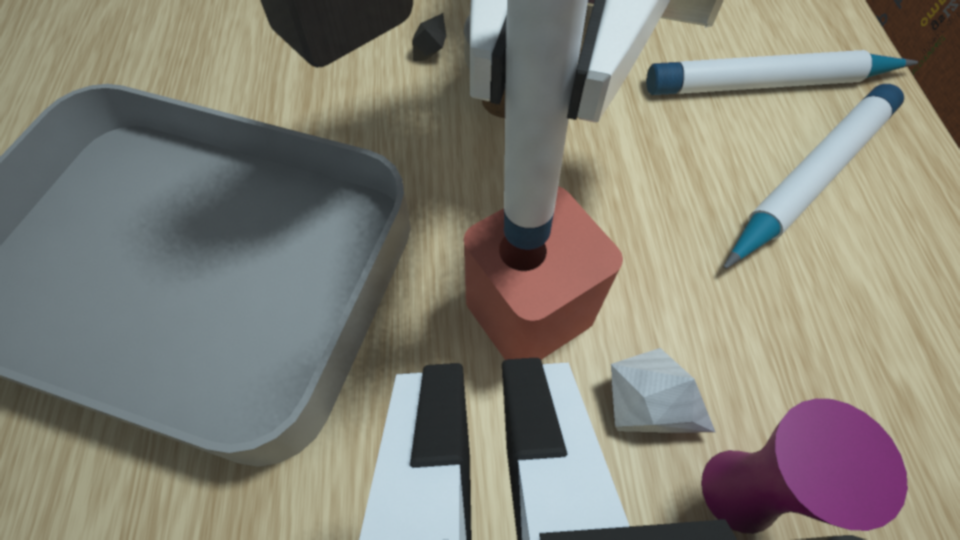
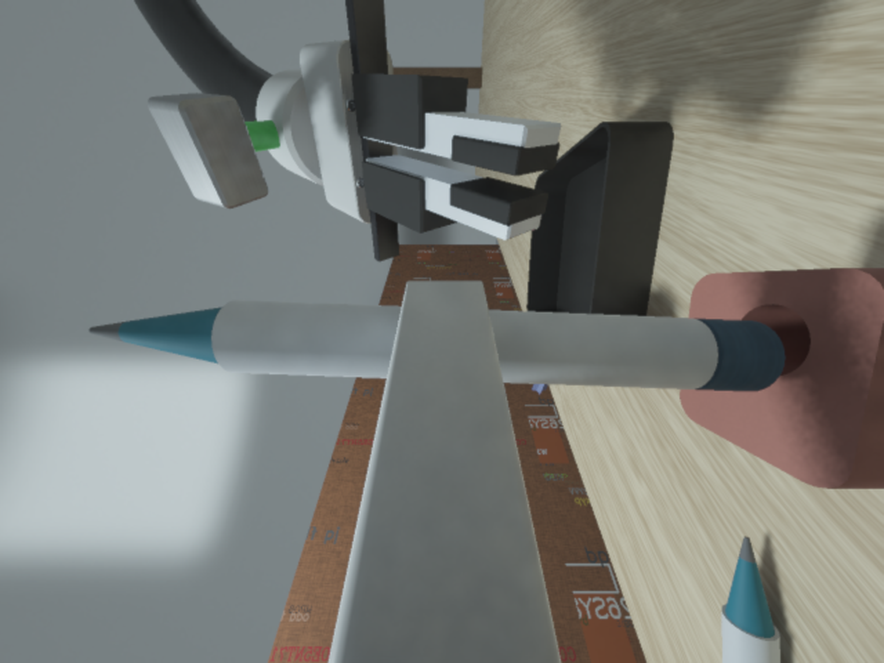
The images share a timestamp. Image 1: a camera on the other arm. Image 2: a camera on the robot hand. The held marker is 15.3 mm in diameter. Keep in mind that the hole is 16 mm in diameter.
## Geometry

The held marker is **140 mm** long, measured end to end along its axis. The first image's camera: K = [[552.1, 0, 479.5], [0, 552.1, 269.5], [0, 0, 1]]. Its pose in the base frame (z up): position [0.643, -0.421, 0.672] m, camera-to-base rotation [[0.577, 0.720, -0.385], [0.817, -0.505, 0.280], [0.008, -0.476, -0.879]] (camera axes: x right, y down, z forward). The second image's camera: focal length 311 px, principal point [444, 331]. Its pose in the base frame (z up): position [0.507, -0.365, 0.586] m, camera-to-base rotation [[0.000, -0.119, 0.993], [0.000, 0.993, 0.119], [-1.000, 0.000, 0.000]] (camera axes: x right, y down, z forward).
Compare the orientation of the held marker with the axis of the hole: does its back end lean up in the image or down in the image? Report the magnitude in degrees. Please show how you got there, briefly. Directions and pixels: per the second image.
Leading end at [750, 356]
50 mm back along its center line: [520, 347]
If it were straight, that would be at [519, 356]
The difference has a component of 9.0 px up in the image
At about 4.66 px/mm, that's 9.0 / 4.66 = 1.9 mm
Its back end leans asin(1.9 / 50) = 2° that way, so its leading end points down in the image
Answer: Up, 2°
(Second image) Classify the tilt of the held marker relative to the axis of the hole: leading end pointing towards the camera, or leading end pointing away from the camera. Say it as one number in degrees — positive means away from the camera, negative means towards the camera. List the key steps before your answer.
Leading end at [750, 356]
50 mm back along its center line: [520, 347]
If it were straight, that would be at [519, 356]
The difference has a component of 0.9 px towards the camera
At about 1.12 px/mm, that's 0.9 / 1.12 = 0.8 mm
Its back end leans asin(0.8 / 50) = 1° that way, so its leading end points away from the camera
Answer: +1
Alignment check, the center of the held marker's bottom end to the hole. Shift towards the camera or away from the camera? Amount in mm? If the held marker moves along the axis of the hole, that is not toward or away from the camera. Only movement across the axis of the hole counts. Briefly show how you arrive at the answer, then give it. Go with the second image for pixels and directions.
The second image: leading end at [750, 356], hole at [768, 340]
The first image: leading end at [527, 230], hole at [522, 250]
Let g be the gap along the axis, d the offset away from the second image's camera, and s the offset downward in the second image
s ≈ 3.5 mm
In the second image it looks 2.8 mm out along the axis: 0.69 g + 0.72 d - 0.02 s = 2.8
In the first image it looks 6.6 mm out along the axis: 0.51 g - 0.5 d + 0.7 s = 6.6
Solving: g = 6.2 mm, d = -2.0 mm
Answer: Away, 2.0 mm
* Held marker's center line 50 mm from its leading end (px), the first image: [536, 123]
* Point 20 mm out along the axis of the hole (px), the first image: [527, 216]
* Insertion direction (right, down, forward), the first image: [-0.01, 0.48, 0.88]
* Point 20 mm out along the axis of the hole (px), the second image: [678, 340]
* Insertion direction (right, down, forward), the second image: [1.00, 0.00, 0.00]
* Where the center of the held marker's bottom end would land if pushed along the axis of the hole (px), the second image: [778, 356]
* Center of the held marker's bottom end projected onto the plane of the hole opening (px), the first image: [525, 240]
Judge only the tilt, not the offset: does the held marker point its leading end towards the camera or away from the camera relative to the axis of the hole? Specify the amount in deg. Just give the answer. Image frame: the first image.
Away, 1°
